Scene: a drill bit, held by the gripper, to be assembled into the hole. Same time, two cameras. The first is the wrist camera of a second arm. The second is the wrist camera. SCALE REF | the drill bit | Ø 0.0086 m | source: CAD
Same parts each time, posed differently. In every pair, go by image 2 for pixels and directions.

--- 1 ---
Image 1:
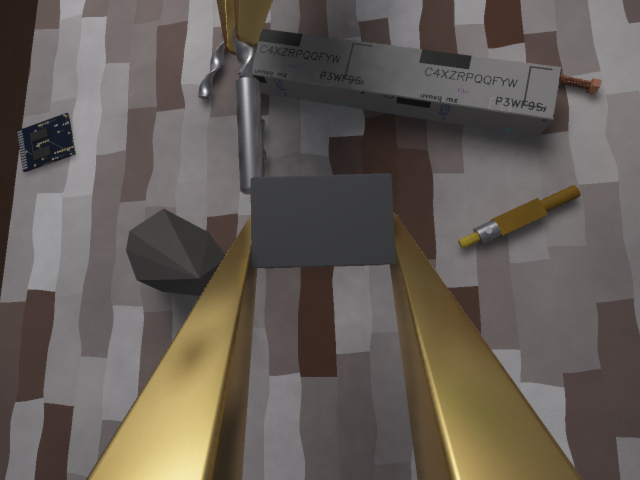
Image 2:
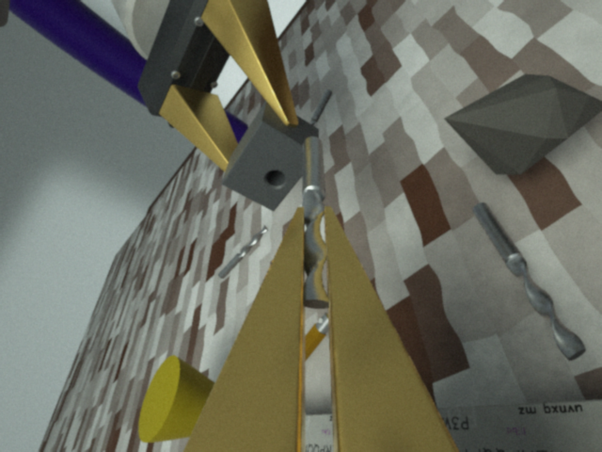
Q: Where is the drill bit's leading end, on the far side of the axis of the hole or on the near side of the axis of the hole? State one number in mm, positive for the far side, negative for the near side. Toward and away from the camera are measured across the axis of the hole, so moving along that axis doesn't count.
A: -21.0

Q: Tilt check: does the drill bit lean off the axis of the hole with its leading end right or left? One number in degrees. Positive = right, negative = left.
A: -1.2

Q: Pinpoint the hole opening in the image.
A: (275, 179)

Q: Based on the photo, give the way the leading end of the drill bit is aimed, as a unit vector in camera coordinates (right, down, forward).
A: [0.01, -0.63, 0.77]

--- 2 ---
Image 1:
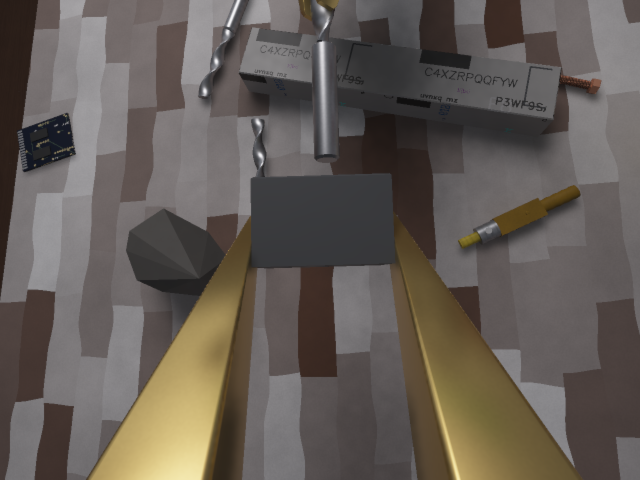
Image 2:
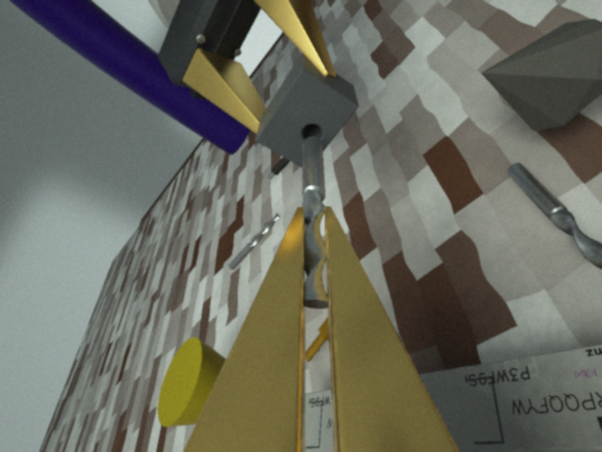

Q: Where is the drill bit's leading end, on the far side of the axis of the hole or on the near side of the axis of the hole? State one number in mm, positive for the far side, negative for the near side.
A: 0.0

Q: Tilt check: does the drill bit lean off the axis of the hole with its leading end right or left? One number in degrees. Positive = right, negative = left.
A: 0.0

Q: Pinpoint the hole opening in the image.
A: (312, 134)

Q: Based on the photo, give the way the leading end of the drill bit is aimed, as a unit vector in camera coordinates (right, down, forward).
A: [0.01, -0.63, 0.77]
